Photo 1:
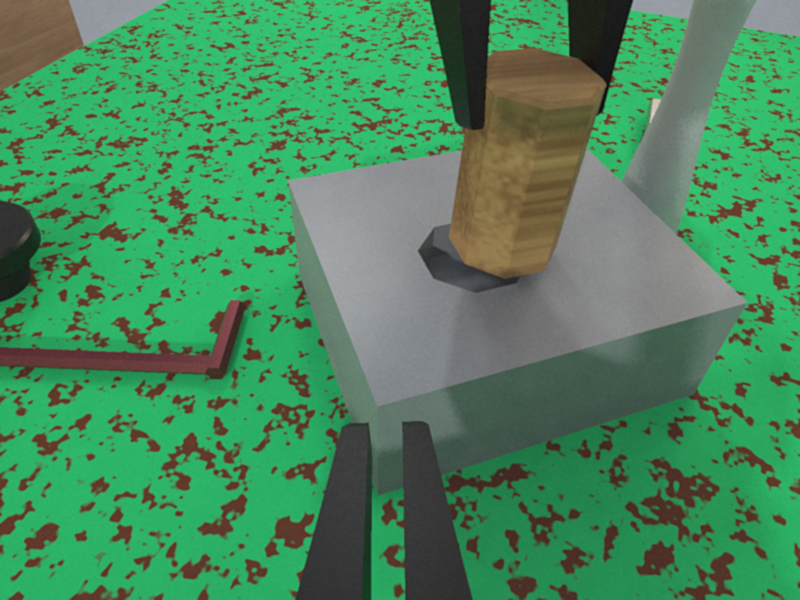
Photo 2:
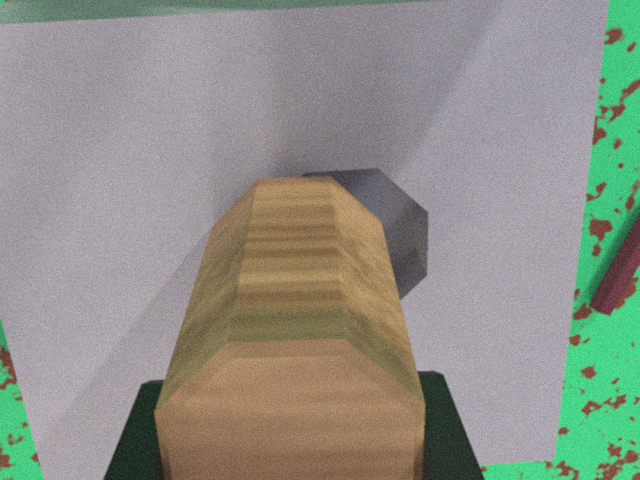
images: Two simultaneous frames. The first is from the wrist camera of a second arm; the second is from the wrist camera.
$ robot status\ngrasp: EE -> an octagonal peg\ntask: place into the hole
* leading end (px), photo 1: (501, 245)
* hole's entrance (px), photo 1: (473, 253)
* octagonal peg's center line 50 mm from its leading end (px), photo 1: (538, 83)
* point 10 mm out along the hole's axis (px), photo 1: (477, 226)
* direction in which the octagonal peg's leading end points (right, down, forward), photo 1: [-0.07, 0.71, 0.70]
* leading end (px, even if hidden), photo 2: (297, 252)
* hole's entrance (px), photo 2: (344, 250)
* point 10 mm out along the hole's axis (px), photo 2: (349, 276)
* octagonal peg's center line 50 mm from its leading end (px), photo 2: (292, 443)
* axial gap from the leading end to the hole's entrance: 1.8 mm
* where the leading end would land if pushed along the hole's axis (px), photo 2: (297, 248)
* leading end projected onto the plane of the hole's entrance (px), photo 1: (500, 250)

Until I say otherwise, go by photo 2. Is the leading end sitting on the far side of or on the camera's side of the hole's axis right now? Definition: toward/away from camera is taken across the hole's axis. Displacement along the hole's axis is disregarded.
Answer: camera's side

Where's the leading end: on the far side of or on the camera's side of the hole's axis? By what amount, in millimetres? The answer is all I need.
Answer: camera's side, 1.6 mm

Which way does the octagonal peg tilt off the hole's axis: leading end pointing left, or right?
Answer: right

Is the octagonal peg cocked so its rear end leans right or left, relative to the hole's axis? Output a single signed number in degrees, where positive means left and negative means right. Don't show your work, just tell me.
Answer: 2

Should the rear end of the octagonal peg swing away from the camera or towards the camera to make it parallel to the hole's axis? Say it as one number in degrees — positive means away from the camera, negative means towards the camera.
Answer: 1

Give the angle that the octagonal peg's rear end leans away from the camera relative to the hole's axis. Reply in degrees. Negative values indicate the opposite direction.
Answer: -1

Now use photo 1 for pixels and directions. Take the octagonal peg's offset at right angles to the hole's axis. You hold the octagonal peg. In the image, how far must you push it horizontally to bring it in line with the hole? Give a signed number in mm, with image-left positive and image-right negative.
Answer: +7.7 mm

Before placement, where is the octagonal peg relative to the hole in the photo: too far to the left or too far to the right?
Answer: It's too far to the right.
